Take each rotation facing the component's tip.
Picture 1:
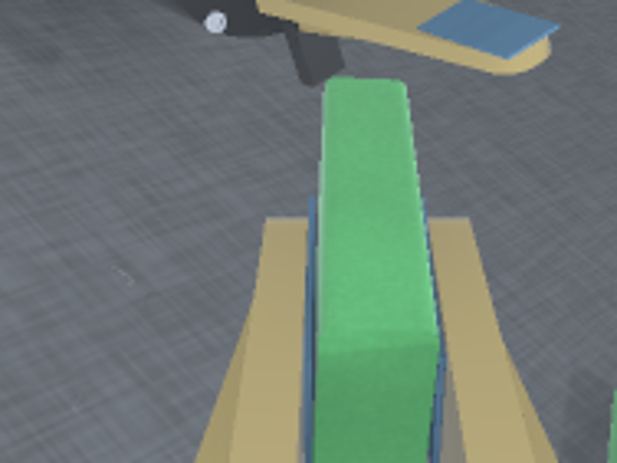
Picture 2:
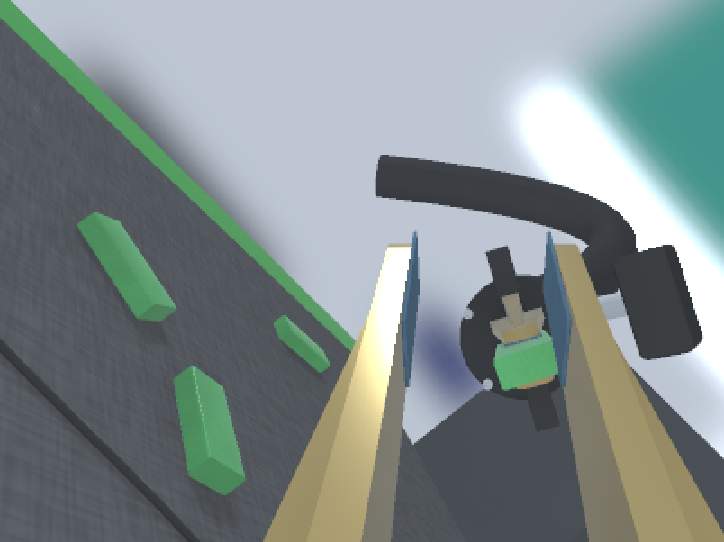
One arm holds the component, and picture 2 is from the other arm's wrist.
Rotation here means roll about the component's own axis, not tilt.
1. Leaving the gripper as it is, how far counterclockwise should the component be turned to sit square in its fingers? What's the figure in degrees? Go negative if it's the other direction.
-2.8
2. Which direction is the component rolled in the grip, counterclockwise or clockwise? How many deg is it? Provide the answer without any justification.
Counterclockwise, 2.8°
